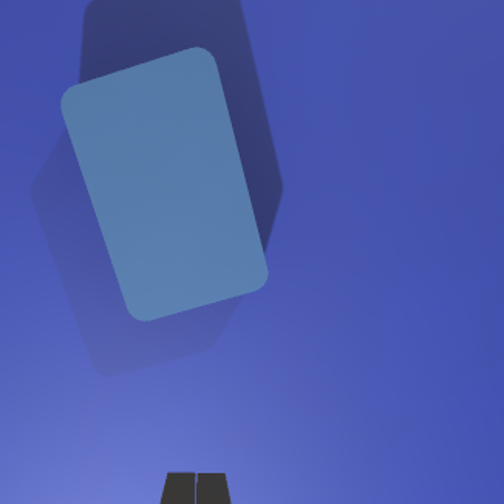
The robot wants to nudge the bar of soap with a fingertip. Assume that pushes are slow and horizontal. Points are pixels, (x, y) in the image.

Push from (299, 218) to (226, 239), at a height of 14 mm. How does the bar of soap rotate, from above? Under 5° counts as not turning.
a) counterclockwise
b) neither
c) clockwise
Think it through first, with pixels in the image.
In the image, it goes mostly left.
The center of mass is at (170, 193).
The push's line passes below the center of mass.
Pushing left, below the center of mass, turns it clockwise.
Answer: c
